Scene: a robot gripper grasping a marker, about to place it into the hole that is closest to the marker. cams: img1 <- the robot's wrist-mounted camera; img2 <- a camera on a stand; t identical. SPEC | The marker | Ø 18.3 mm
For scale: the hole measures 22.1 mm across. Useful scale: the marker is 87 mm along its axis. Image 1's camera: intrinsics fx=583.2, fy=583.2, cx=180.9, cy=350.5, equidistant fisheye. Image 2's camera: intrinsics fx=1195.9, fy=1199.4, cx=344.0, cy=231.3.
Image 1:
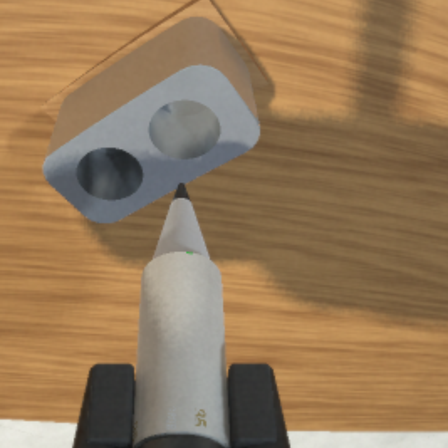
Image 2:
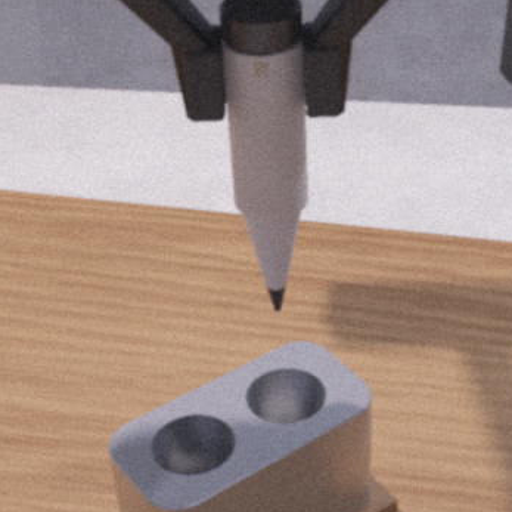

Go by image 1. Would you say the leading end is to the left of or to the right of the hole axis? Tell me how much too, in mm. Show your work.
Leading end at [181, 185], hole at [184, 130]
Gap along the axis ≈ 29.3 mm
Pushed straight in, it lands at [181, 127]
Its miss has a component of 3.4 px left
Scale that way ≈ 3.27 px/mm
Offset = 3.4 / 3.27 = 1.0 mm
Answer: Left, 1.0 mm

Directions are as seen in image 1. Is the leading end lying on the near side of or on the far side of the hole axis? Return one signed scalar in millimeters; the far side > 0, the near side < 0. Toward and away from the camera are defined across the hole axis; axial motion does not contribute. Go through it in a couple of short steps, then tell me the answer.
Image 1: leading end at [181, 185], hole at [184, 130]
Image 2: leading end at [277, 309], hole at [286, 395]
Let g be the gap along the axis, d the offset away from image 1's camera, and s the offset to the right in image 1
s ≈ -1.0 mm
In image 1 it looks 14.9 mm out along the axis: 0.54 g + 0.84 d = 14.9
In image 2 it looks 22.2 mm out along the axis: 0.73 g - 0.68 d - 0.01 s = 22.2
Solving: g = 29.3 mm, d = -1.1 mm
Answer: -1.1
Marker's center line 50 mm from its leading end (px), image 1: [181, 333]
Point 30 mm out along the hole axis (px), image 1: [185, 190]
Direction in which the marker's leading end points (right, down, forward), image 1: [0.00, -0.82, 0.58]
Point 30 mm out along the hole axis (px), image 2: [281, 309]
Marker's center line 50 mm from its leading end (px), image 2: [268, 145]
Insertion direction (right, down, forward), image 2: [0.01, 0.82, 0.58]
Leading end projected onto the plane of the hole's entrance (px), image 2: [282, 392]
